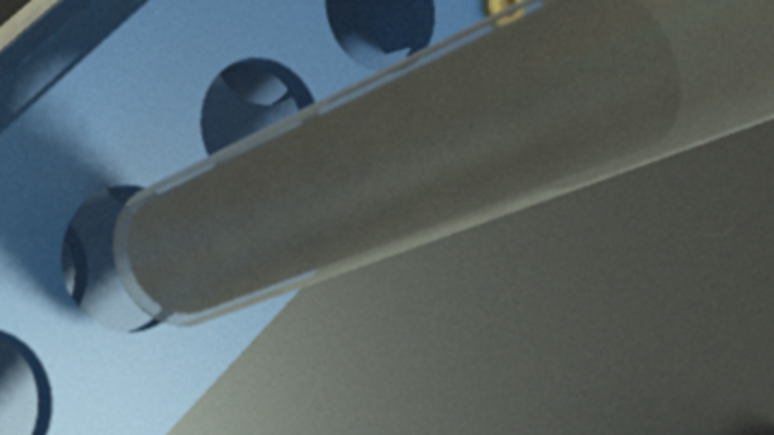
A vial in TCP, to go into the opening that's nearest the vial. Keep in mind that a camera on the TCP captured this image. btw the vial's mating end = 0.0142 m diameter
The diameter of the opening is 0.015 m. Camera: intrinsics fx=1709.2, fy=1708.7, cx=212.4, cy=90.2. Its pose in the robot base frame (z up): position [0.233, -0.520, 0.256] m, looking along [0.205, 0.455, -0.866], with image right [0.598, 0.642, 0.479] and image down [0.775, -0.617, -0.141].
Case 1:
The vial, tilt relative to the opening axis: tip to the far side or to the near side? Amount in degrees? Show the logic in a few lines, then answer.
Tip at [171, 256]
50 mm back along its center line: [524, 105]
If it were straight, that would be at [490, 217]
The difference has a component of 57.7 px to the far side
At about 10.81 px/mm, that's 57.7 / 10.81 = 5.3 mm
Its rear end leans asin(5.3 / 50) = 6° that way, so its tip points to the near side
Answer: Near side, 6 degrees
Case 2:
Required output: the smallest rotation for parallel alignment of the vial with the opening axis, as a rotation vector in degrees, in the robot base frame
[10, 4, 0]
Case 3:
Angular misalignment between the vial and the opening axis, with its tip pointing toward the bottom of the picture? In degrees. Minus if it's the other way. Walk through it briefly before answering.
Tip at [171, 256]
50 mm back along its center line: [524, 105]
If it were straight, that would be at [490, 217]
The difference has a component of 108.0 px toward the top of the picture
At about 13.72 px/mm, that's 108.0 / 13.72 = 7.9 mm
Its rear end leans asin(7.9 / 50) = 9° that way, so its tip points toward the bottom of the picture
Answer: 9
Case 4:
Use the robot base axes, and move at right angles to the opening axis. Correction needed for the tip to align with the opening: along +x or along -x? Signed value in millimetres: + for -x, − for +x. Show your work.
Move toward the bottom of the picture ≈ -0.4 mm, along [0.82, -0.57, 0.00]
Move to the far side ≈ -0.1 mm, along [0.57, 0.82, 0.00]
x: -0.4 × 0.82 + -0.1 × 0.57 = -0.4 mm
Answer: 0.4
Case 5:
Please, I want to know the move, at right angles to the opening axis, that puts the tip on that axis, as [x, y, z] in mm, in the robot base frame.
[-0.4, 0.1, 0.0]
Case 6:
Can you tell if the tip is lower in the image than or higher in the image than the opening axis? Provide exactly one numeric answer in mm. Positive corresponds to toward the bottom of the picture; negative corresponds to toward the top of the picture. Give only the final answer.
0.4
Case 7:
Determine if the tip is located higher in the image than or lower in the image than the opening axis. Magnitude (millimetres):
Lower, 0.4 mm
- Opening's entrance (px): [129, 258]
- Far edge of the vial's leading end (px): [224, 251]
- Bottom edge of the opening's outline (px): [138, 332]
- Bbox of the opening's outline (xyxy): [61, 184, 194, 332]
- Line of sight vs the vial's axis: 35 degrees
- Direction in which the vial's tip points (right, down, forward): [-0.54, 0.30, 0.78]
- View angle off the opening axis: 26 degrees
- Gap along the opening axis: 9.1 mm
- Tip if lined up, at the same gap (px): [170, 252]
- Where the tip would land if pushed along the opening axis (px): [130, 261]
